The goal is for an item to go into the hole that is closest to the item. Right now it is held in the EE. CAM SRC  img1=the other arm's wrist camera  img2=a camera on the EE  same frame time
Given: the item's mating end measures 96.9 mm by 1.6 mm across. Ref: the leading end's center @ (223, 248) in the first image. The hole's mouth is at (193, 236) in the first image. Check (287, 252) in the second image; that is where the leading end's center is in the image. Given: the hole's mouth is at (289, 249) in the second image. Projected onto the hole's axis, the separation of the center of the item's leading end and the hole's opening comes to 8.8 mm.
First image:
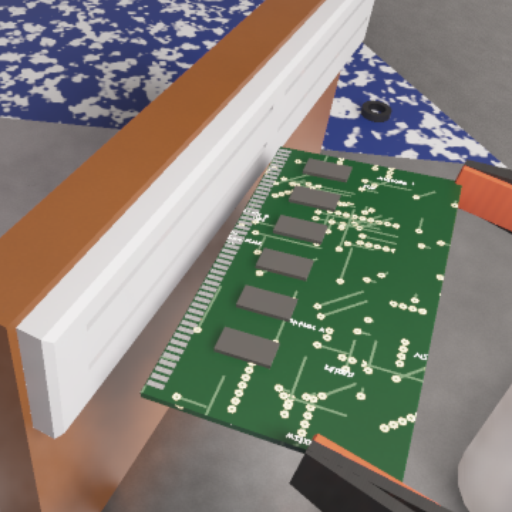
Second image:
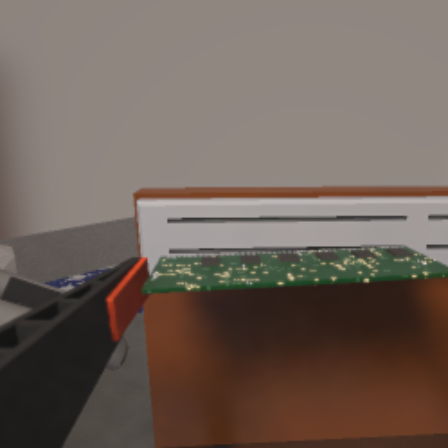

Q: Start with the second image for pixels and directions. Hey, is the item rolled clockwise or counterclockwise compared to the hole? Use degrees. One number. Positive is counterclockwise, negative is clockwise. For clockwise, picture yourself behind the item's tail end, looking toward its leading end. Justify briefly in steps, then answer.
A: Across its leading end, its midline runs from (167, 258) to (398, 248)
Matched to the hole, that would run from (167, 257) to (398, 248)
So it's rolled about 0°
Answer: 0

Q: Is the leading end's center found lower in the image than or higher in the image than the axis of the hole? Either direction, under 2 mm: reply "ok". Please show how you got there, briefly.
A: Leading end at (287, 252), hole at (289, 249)
Gap along the axis ≈ 8.8 mm
Pushed straight in, it lands at (286, 247)
Its miss has a component of 2.3 px up in the image
Scale that way ≈ 2.35 px/mm
Offset = 2.3 / 2.35 = 1.0 mm
Answer: ok

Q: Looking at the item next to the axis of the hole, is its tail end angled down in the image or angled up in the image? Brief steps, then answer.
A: Leading end at (287, 252)
50 mm back along its center line: (308, 281)
If it were straight, that would be at (294, 295)
The difference has a component of 13.2 px up in the image
At about 3.12 px/mm, that's 13.2 / 3.12 = 4.2 mm
Its tail end leans asin(4.2 / 50) = 5° that way, so its leading end points down in the image
Answer: up

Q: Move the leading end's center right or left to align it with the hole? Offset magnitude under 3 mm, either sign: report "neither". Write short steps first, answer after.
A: Leading end at (287, 252), hole at (289, 249)
Gap along the axis ≈ 8.8 mm
Pushed straight in, it lands at (286, 247)
Its miss has a component of 2.9 px left
Scale that way ≈ 2.43 px/mm
Offset = 2.9 / 2.43 = 1.2 mm
Answer: neither

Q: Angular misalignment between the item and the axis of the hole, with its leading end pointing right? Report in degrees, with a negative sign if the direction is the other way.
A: -5
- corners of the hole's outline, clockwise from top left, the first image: (264, 145), (263, 150), (94, 363), (94, 357)
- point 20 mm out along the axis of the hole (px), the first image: (265, 264)
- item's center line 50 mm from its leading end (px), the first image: (432, 301)
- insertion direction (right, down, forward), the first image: [-0.87, -0.37, 0.33]
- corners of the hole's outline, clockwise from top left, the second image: (174, 249), (400, 245), (400, 250), (174, 254)
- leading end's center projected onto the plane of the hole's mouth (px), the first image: (191, 235)
